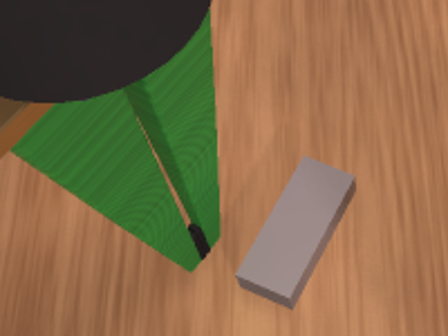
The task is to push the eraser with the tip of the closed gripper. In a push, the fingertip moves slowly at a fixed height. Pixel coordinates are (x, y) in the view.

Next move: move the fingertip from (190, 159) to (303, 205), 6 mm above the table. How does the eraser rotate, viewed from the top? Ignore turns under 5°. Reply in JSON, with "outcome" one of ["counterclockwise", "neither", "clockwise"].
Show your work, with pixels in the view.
In the view, it goes mostly right.
The center of mass is at (298, 230).
The push's line passes above the center of mass.
Pushing right, above the center of mass, turns it clockwise.
Answer: {"outcome": "clockwise"}
